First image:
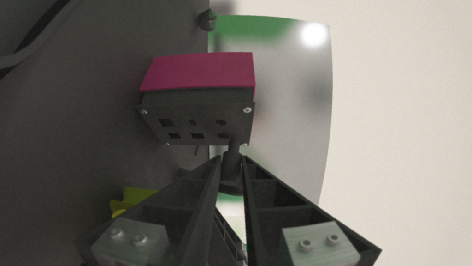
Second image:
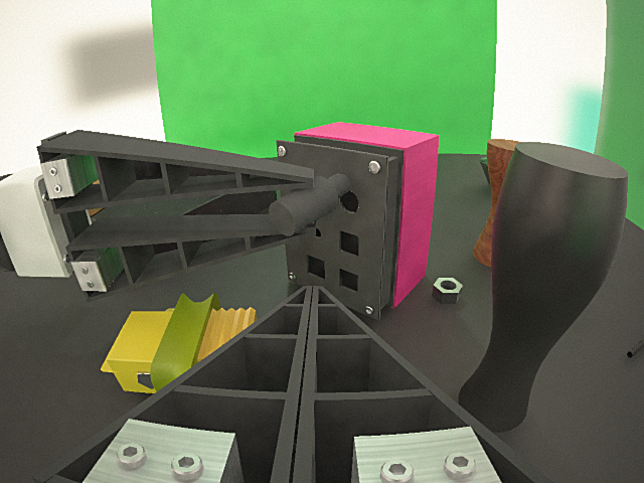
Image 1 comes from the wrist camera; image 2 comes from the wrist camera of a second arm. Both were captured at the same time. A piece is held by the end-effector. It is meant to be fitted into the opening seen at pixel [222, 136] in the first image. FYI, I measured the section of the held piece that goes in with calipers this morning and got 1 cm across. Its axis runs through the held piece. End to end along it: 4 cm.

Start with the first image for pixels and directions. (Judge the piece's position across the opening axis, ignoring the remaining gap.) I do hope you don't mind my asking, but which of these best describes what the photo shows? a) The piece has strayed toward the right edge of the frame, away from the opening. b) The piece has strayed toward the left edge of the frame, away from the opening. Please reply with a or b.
a

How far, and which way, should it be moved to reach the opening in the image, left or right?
11.3 mm left

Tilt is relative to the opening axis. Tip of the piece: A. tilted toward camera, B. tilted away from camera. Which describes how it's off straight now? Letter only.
B

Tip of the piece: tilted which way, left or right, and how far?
7° to the right
